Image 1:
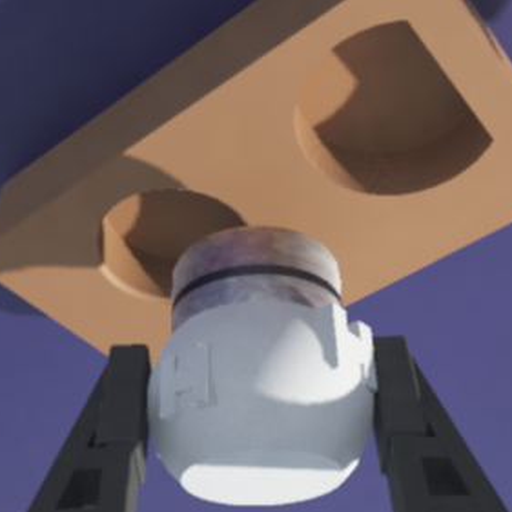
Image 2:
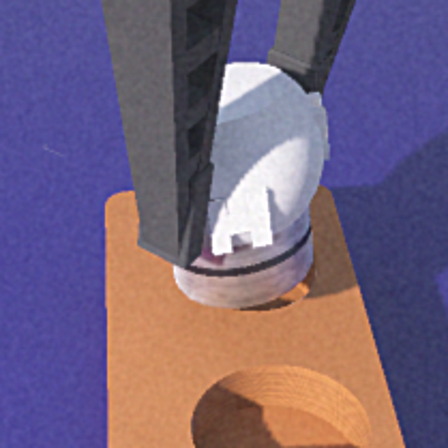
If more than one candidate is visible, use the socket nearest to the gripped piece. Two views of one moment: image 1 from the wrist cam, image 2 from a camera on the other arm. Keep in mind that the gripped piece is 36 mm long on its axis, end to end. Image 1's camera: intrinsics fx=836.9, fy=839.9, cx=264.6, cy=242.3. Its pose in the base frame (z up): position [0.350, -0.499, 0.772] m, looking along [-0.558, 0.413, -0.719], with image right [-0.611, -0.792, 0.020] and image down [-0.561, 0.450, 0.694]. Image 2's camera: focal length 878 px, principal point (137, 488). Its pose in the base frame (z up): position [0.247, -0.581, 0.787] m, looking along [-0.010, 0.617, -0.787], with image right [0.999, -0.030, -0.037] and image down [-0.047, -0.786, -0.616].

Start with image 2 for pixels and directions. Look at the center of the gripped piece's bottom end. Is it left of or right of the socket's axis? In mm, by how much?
1.7 mm left
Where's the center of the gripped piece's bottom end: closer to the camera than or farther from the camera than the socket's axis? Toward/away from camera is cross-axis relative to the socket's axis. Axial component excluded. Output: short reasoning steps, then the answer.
Image 2: leading end at (243, 269), socket at (252, 266)
Image 1: leading end at (255, 271), socket at (174, 250)
Let g be the gap along the axis, d the offset away from image 2's camera, and s the offset to the right in image 2
s ≈ -1.7 mm
In image 2 it looks -0.6 mm out along the axis: 0.79 g + 0.61 d = -0.6
In image 1 it looks 14.0 mm across the axis (right is positive): -0.81 d - 0.59 s = 14.0
Solving: g = 11.6 mm, d = -16.0 mm
=> closer
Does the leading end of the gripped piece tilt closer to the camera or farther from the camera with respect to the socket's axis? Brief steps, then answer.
If it were straight, the gripped piece would be seen about 52° from end-on
It's seen about 57° from end-on
Its tail end leans 57 - 52 = 5° farther from the camera, so its leading end points closer to the camera
=> closer
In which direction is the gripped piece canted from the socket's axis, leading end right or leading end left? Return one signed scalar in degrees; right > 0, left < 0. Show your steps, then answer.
Leading end at (243, 269)
30 mm back along its center line: (223, 126)
If it were straight, that would be at (253, 131)
The difference has a component of 30.8 px left
At about 5.62 px/mm, that's 30.8 / 5.62 = 5.5 mm
Its tail end leans asin(5.5 / 30) = 11° that way, so its leading end points right
=> 11
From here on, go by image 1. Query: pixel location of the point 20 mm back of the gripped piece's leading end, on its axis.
(259, 378)
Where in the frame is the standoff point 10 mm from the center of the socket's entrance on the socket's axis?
(171, 290)
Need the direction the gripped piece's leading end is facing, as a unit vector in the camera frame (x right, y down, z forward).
[-0.04, -0.82, 0.57]
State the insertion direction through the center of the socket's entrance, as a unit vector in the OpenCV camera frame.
[-0.02, -0.69, 0.72]
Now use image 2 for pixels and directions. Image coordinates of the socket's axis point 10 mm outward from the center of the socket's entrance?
(255, 228)
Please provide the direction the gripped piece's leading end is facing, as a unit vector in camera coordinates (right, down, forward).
[0.21, 0.68, 0.70]
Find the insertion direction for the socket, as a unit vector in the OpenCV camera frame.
[0.04, 0.62, 0.79]
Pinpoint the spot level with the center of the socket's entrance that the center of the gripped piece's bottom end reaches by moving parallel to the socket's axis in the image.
(240, 313)
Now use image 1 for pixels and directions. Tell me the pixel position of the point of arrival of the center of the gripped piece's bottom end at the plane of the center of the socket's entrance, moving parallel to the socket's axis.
(254, 224)
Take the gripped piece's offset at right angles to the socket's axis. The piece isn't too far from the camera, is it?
No, it isn't.
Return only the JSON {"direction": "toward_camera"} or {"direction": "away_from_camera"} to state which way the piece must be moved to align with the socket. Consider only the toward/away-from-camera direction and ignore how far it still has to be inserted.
{"direction": "away_from_camera"}
